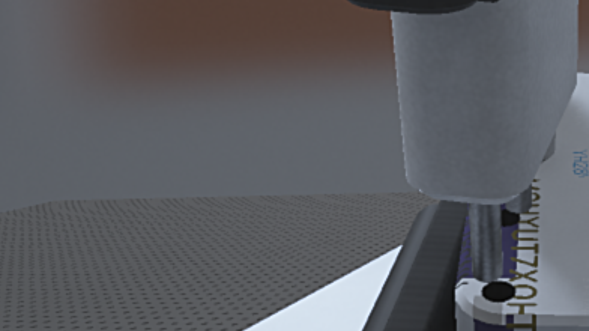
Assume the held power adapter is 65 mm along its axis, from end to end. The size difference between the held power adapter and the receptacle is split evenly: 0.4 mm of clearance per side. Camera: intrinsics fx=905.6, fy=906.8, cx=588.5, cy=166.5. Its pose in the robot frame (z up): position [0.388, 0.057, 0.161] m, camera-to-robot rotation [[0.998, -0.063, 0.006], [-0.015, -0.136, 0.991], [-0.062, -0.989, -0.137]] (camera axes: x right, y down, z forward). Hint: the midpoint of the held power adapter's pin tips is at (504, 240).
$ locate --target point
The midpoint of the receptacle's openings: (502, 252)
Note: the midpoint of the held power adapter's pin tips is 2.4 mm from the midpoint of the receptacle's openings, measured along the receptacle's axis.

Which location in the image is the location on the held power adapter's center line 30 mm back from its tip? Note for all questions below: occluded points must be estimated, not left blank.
(498, 57)

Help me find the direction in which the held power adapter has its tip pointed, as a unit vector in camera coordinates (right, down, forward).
[-0.02, 0.87, 0.48]

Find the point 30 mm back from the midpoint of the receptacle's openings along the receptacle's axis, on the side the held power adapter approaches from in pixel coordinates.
(500, 76)

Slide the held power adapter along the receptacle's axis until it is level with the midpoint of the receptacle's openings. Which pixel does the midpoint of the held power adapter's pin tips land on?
(504, 252)

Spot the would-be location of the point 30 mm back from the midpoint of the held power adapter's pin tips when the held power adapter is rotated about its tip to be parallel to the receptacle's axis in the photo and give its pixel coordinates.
(502, 60)

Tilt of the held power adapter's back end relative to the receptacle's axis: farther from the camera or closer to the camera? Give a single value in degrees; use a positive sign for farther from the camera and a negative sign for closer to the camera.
2

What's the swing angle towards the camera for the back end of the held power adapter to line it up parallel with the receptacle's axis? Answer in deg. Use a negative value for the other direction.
2

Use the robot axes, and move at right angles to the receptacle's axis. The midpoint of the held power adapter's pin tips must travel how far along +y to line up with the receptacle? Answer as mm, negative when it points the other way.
0.0

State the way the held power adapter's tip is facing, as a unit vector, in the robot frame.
[-0.07, 0.36, -0.93]

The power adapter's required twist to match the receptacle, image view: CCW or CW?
CCW

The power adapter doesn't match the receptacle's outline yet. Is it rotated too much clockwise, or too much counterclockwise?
It's rotated too much clockwise.

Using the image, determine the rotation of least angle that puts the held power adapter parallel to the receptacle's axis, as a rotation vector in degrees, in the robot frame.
[2, 1, 0]

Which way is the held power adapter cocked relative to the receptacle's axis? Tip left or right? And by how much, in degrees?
right, 1°

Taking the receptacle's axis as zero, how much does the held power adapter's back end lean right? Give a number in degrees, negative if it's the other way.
-1

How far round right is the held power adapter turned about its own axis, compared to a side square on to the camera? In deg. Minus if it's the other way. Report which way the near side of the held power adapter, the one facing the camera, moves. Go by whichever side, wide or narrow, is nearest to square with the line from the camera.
-15
